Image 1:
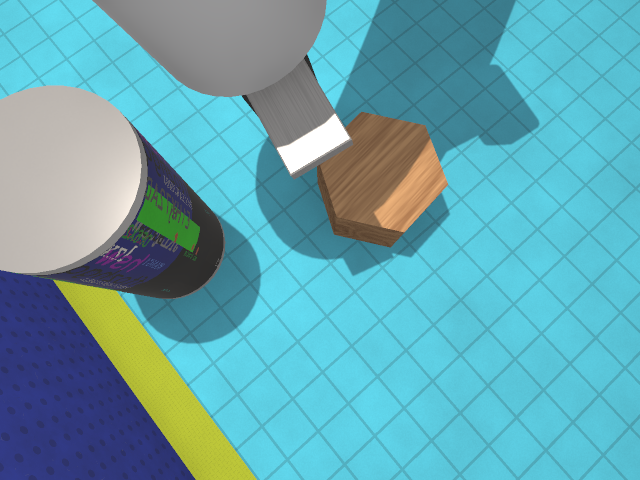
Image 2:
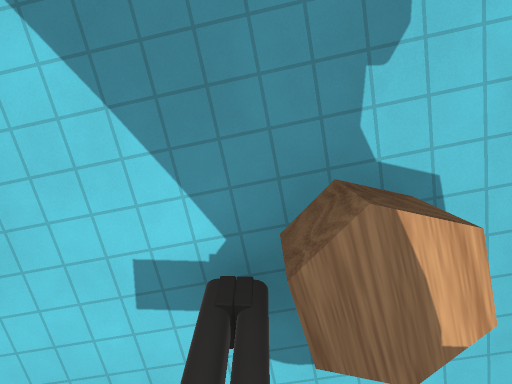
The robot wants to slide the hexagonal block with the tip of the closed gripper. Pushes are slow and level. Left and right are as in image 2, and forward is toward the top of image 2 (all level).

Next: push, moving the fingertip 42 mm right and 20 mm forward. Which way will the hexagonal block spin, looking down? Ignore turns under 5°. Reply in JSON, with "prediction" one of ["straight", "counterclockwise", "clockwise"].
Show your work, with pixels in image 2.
The push goes from (237, 297) to (330, 258).
In image 2, it goes mostly right.
The center of mass is at (369, 271). Projected to the push's height, it's at (362, 262).
The push's line passes above the center of mass.
Pushing right, above the center of mass, turns it clockwise.
Answer: {"prediction": "clockwise"}

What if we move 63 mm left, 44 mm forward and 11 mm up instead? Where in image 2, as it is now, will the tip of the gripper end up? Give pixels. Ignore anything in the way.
(71, 212)

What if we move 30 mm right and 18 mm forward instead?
(304, 263)

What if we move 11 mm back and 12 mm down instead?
(239, 302)
